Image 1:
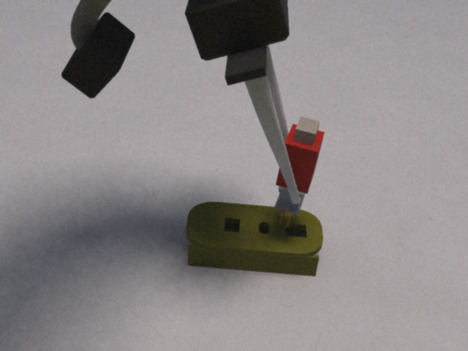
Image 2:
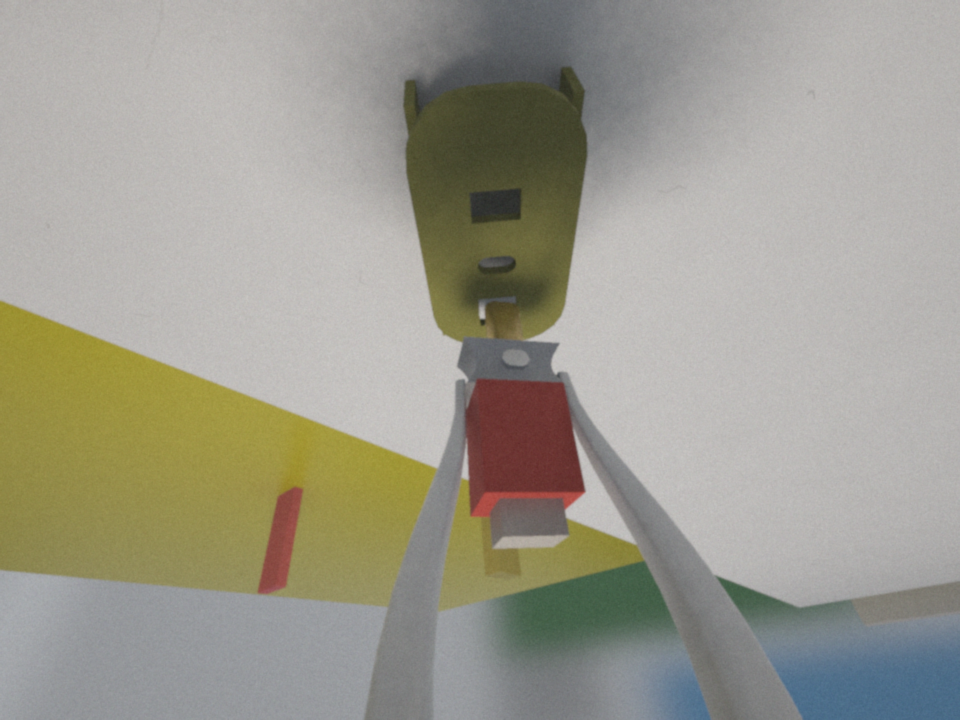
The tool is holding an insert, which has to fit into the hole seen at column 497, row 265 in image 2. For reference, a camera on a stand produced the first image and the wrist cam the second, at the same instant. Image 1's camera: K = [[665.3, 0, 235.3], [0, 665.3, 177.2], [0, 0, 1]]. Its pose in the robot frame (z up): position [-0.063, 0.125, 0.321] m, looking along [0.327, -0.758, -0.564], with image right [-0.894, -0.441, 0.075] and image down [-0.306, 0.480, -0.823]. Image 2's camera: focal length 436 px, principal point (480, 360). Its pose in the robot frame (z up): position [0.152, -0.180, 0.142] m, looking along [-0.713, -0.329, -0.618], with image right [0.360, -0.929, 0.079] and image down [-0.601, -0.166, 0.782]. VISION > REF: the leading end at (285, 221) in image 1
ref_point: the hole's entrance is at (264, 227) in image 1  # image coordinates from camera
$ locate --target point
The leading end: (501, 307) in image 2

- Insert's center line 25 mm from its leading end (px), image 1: (291, 194)
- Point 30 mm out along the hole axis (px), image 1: (268, 194)
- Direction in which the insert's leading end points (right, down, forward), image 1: [-0.14, 0.80, 0.58]
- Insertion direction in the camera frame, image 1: [-0.07, 0.82, 0.56]
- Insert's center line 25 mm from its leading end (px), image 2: (508, 363)
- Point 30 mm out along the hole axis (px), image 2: (507, 328)
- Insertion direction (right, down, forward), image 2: [-0.08, -0.78, 0.62]
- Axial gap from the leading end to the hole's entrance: 6.7 mm
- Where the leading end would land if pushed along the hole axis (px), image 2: (499, 295)
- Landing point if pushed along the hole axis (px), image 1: (284, 228)
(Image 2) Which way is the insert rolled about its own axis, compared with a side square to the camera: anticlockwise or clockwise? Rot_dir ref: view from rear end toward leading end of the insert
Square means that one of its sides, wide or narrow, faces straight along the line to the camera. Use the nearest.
Clockwise
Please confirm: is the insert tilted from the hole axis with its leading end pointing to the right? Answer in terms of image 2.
Yes
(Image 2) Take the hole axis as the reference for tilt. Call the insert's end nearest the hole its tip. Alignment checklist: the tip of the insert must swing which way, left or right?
left
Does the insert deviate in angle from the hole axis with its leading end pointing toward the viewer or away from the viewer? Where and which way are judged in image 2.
Toward
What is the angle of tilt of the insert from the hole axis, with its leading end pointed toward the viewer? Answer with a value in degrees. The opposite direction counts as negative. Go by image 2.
3.6
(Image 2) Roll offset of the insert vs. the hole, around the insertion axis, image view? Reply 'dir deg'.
cw 13.0
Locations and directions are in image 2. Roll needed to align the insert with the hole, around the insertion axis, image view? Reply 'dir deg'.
ccw 13.0
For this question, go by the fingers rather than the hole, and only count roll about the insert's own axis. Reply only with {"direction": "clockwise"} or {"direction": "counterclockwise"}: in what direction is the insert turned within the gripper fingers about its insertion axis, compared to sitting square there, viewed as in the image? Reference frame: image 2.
{"direction": "clockwise"}
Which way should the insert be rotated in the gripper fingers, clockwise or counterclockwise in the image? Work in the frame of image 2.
Counterclockwise
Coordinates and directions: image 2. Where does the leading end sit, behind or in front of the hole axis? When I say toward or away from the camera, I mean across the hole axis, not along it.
Behind
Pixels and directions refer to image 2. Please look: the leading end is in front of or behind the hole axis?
Behind
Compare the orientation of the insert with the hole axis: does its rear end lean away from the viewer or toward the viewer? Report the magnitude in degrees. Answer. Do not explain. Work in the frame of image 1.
0.8 degrees toward
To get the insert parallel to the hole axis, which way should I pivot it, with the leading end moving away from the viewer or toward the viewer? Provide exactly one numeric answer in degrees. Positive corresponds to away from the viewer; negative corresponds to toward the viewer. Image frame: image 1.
-0.8
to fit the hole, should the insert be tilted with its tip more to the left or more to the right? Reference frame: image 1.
right
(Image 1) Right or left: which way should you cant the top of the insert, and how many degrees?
Left, 3.8 degrees
